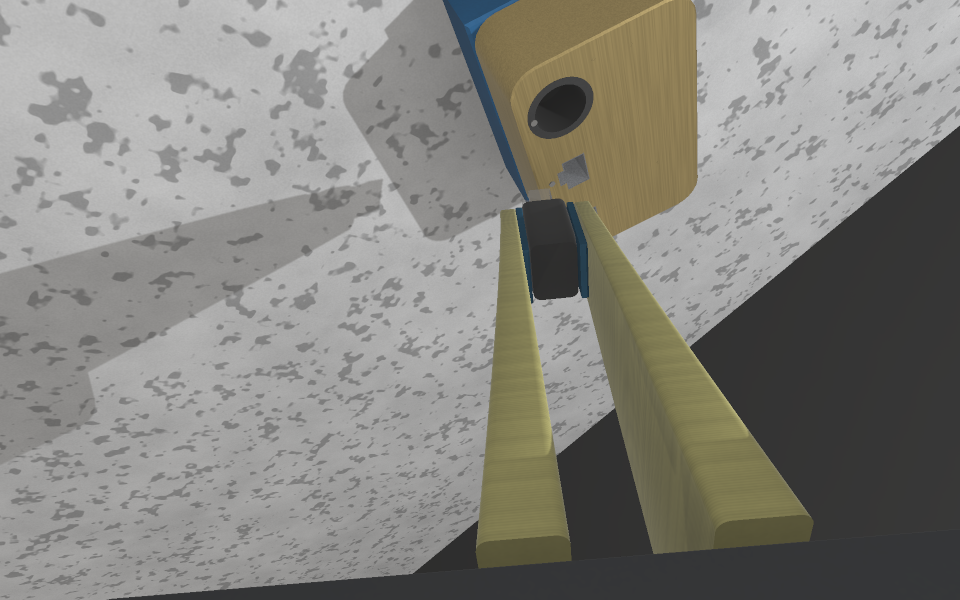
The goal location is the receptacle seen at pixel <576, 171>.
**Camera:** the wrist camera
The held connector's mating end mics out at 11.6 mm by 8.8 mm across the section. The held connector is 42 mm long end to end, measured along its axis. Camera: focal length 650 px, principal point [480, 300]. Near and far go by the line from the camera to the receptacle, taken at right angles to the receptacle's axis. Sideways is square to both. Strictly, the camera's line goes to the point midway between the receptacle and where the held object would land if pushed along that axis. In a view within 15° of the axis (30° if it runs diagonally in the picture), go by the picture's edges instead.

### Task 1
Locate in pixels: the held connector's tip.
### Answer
[539, 206]

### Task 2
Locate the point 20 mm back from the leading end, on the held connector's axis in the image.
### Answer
[546, 233]

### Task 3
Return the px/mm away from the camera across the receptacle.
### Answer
2.0

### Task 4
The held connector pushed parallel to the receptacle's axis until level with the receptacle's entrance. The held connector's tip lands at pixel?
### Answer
[532, 193]

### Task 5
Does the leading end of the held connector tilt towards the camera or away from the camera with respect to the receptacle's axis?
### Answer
away

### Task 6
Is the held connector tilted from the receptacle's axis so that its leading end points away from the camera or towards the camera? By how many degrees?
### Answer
away, 28°

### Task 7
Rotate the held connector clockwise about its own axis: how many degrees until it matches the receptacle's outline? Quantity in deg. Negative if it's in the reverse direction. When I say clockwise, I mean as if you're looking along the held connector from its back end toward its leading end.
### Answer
-15
